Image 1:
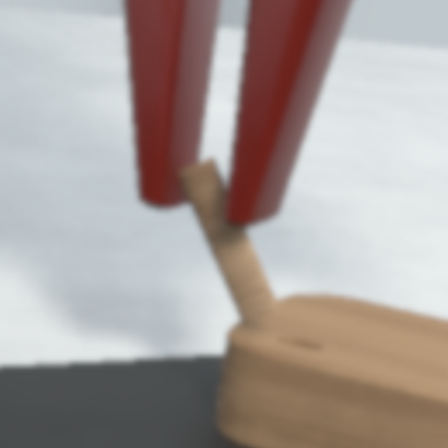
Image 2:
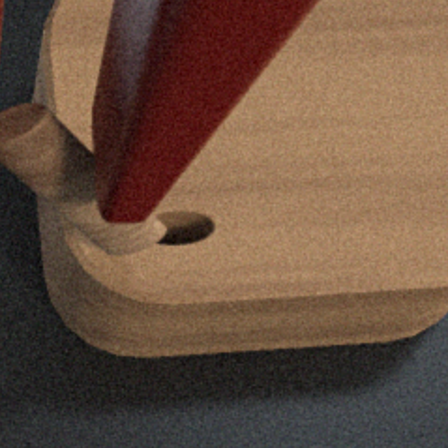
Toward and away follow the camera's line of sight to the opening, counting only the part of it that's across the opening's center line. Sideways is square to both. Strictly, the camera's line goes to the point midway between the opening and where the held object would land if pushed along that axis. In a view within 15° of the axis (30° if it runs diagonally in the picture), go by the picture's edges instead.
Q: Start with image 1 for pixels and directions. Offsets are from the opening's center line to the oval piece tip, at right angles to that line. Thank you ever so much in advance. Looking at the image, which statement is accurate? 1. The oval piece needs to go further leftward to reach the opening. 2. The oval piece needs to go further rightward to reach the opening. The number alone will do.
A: 2
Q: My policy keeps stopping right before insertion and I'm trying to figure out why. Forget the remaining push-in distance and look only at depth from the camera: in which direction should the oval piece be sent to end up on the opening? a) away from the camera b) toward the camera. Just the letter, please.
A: a
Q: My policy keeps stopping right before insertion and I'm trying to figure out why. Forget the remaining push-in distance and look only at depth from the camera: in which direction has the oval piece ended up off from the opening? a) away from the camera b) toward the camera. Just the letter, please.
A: b
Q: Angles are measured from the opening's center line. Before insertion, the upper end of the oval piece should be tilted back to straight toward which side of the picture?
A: Right
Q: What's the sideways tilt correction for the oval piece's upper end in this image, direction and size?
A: Right, 32.0°
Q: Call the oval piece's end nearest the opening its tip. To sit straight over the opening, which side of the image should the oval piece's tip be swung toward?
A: Left
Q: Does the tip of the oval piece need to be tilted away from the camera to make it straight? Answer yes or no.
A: yes
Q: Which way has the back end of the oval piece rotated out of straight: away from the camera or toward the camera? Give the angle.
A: Away from the camera, 13.6°
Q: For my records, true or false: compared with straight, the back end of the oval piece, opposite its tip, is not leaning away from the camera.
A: False
